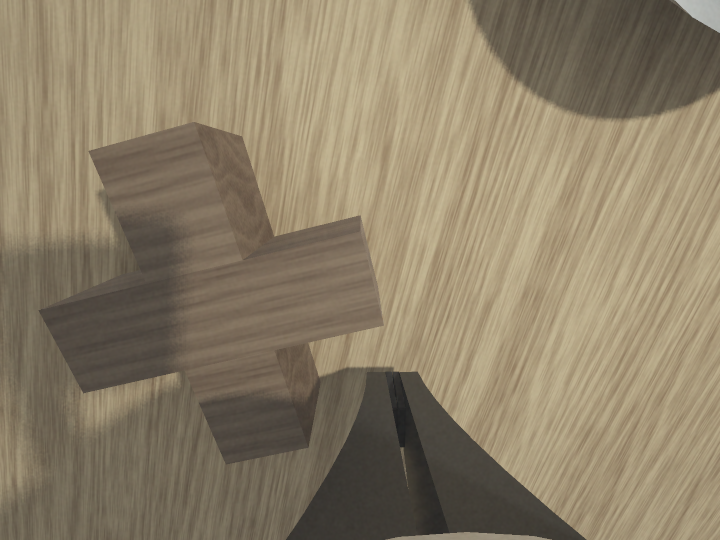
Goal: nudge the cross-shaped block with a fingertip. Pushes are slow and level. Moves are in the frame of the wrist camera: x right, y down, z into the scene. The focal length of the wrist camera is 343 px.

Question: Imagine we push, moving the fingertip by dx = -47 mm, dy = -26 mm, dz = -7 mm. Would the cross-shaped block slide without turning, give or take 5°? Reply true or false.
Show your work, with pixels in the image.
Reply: The push goes from (391, 388) to (247, 315).
In the image, it goes mostly left.
The center of mass is at (234, 296). Projected to the push's height, it's at (240, 290).
The push's line passes below the center of mass.
Pushing left, below the center of mass, turns it clockwise.
Answer: false

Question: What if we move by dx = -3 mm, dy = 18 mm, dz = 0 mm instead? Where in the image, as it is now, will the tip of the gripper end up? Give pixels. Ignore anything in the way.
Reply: (384, 441)

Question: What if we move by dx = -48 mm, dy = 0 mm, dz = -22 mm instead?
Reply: (228, 416)

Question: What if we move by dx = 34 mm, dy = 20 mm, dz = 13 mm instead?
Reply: (477, 430)

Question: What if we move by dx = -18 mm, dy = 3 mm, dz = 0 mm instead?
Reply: (339, 397)

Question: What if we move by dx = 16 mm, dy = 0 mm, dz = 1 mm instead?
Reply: (438, 387)

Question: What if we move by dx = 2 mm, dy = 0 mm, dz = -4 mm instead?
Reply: (399, 393)
